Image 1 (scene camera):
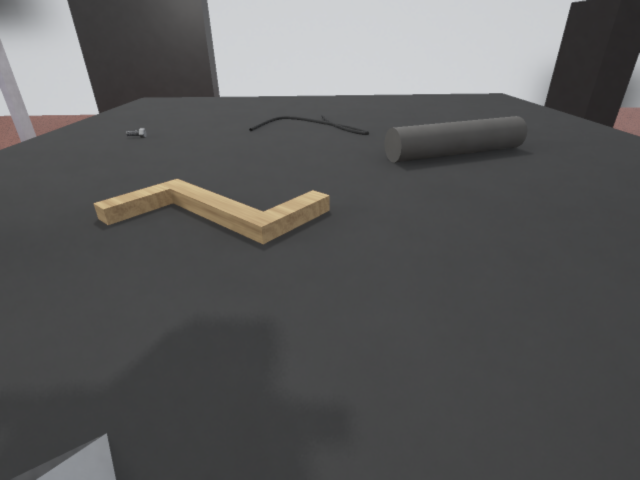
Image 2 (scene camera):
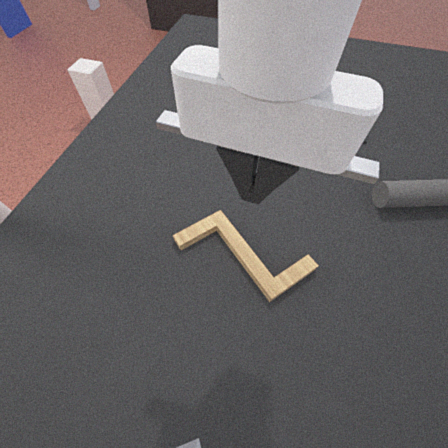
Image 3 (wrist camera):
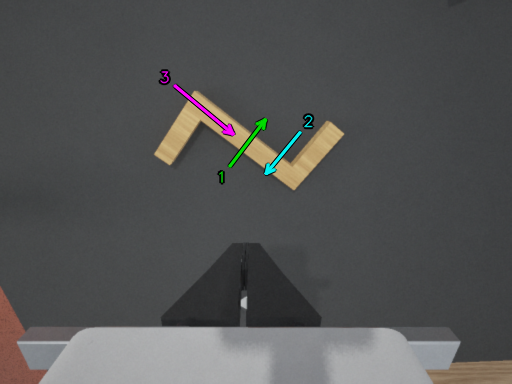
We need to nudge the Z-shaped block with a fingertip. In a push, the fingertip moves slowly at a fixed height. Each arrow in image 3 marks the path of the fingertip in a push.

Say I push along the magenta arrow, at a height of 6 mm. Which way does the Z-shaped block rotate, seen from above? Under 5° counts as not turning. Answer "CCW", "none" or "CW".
none
